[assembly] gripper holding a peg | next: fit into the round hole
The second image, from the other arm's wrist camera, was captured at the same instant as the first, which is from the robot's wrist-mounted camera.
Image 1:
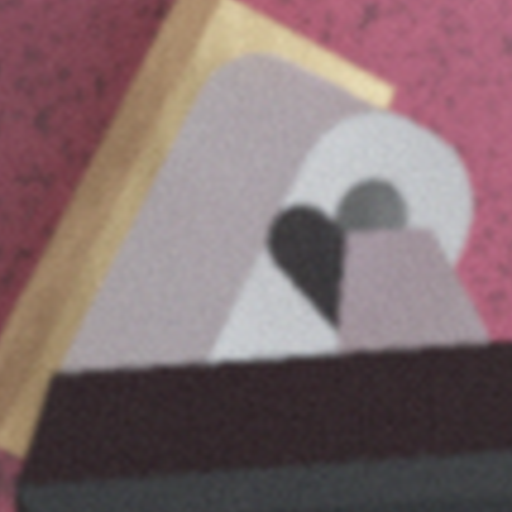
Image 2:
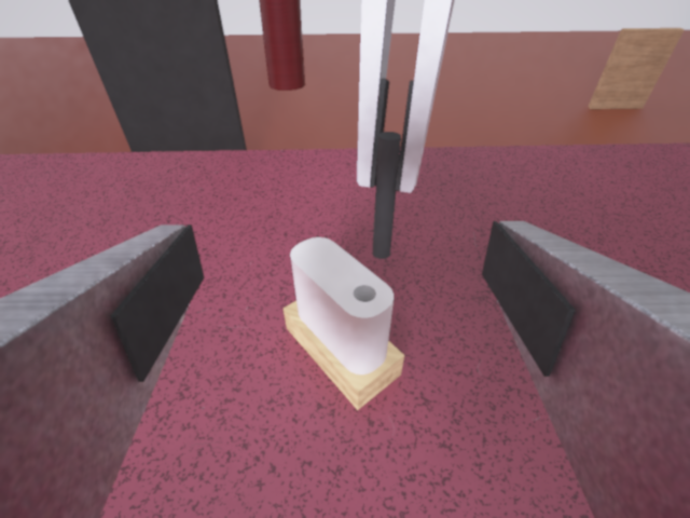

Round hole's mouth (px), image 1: (371, 221)
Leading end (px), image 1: (300, 238)
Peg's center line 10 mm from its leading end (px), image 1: (331, 270)
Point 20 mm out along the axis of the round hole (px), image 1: (450, 275)
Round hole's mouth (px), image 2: (364, 293)
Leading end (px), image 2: (381, 253)
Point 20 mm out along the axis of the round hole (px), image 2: (366, 254)
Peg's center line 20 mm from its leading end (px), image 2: (384, 209)
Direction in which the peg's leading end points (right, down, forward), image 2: [0.01, 0.78, 0.63]
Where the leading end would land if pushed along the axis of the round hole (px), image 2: (379, 273)
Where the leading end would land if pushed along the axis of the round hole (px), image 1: (263, 210)
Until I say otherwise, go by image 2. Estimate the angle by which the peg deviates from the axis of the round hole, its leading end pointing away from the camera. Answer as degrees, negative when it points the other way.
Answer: -3
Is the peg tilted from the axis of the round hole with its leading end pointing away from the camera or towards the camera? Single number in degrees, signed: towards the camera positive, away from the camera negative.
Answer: 3
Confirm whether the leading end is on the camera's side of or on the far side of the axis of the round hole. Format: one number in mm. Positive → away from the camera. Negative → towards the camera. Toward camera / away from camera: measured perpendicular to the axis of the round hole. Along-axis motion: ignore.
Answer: 11.4
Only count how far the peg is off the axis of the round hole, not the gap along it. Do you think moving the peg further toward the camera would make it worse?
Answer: No
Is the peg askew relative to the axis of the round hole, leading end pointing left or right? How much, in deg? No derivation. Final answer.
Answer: 0°
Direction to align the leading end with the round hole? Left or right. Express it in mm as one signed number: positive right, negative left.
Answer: -5.5
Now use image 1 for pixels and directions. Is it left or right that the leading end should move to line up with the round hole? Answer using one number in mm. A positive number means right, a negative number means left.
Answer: 12.4
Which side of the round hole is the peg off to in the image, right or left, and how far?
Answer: Left, 12.4 mm
